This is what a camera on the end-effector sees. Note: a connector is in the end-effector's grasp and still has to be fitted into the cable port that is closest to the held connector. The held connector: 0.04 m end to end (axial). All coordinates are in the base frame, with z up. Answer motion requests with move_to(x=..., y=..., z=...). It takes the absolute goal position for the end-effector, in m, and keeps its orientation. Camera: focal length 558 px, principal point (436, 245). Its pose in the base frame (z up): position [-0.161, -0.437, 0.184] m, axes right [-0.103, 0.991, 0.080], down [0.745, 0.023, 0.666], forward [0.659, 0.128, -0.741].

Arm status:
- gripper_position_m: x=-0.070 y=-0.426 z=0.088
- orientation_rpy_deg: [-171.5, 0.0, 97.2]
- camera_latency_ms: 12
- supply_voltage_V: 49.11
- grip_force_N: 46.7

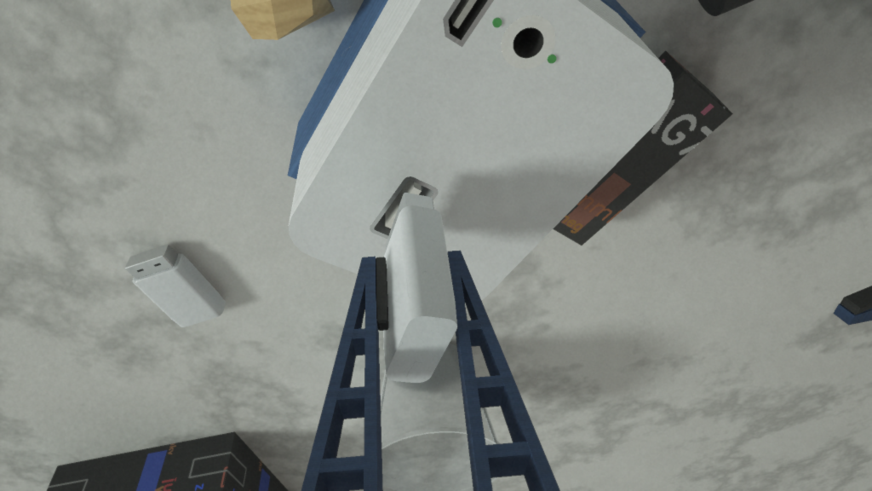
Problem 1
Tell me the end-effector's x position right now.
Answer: -0.070 m
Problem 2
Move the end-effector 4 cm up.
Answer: move_to(x=-0.070, y=-0.426, z=0.128)
